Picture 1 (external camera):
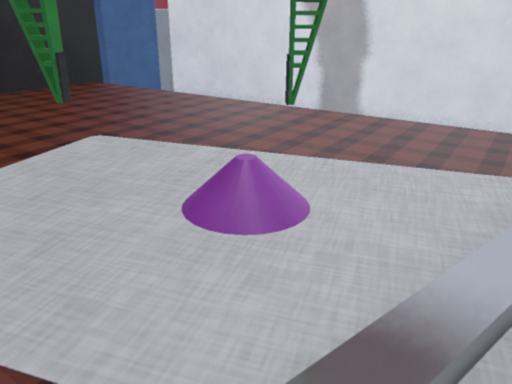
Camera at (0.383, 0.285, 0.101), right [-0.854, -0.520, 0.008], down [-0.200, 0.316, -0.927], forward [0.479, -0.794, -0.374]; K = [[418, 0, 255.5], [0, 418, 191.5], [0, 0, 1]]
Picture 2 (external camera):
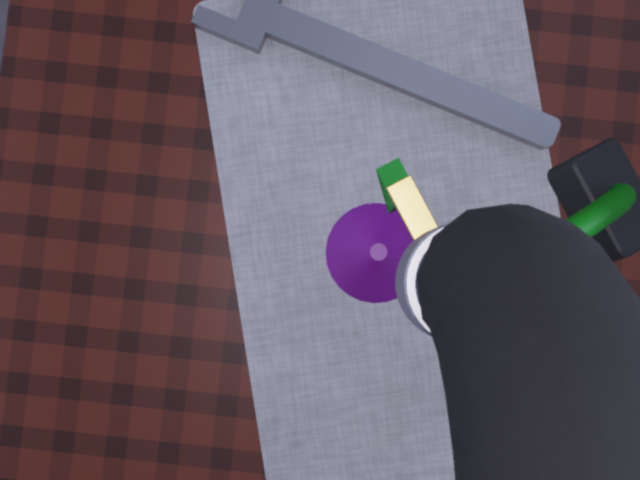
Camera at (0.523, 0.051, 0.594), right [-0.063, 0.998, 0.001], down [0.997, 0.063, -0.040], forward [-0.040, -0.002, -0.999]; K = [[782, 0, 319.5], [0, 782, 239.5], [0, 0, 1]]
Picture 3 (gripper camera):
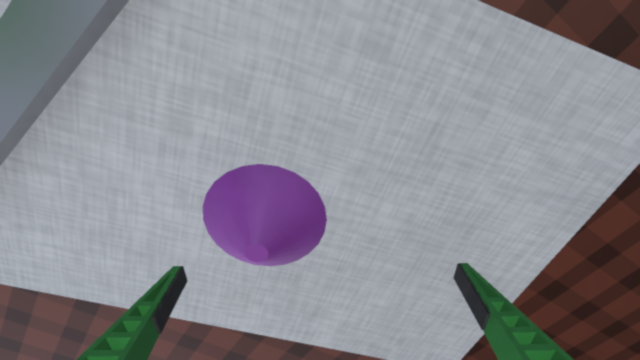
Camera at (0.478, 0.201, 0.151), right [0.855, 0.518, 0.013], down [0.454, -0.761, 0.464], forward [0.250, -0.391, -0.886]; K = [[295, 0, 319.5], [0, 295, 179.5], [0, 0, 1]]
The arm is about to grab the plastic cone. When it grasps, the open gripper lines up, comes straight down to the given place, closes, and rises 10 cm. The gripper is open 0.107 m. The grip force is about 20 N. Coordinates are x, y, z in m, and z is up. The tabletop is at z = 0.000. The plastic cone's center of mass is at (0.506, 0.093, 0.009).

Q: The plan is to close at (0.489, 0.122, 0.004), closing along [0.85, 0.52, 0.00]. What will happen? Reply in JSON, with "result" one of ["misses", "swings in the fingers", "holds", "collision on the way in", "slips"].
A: {"result": "slips"}
